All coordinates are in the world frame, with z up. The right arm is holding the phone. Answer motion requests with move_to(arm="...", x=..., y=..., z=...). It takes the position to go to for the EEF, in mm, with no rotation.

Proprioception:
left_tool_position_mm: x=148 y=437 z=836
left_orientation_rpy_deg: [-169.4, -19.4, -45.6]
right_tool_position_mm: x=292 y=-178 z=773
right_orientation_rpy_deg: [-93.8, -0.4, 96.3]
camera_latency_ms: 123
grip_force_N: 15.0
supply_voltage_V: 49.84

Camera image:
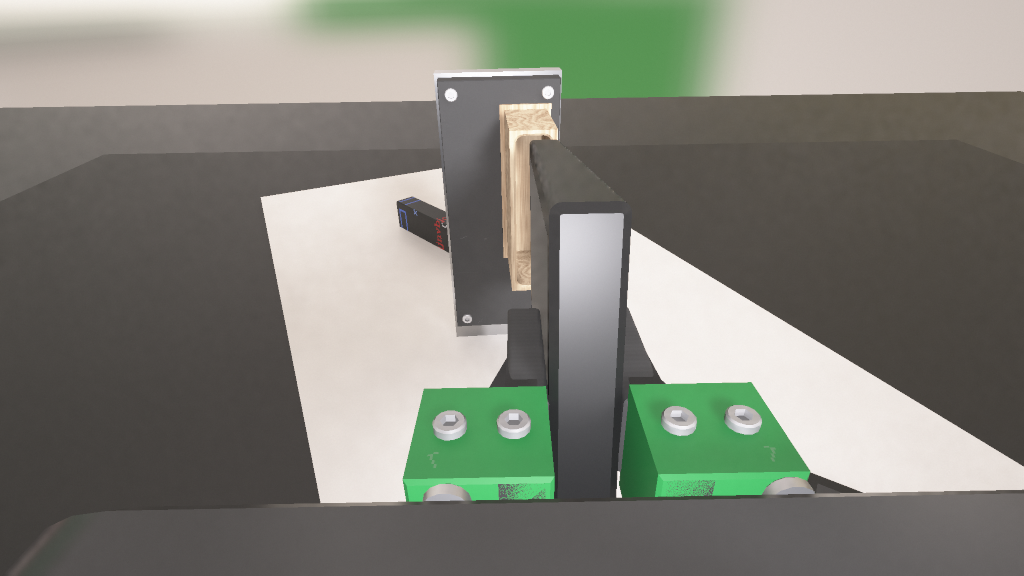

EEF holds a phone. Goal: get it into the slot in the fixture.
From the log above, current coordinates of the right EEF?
x=292 y=-178 z=773
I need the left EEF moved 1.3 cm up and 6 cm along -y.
move_to(arm="left", x=148, y=377, z=849)
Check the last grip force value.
15.0 N
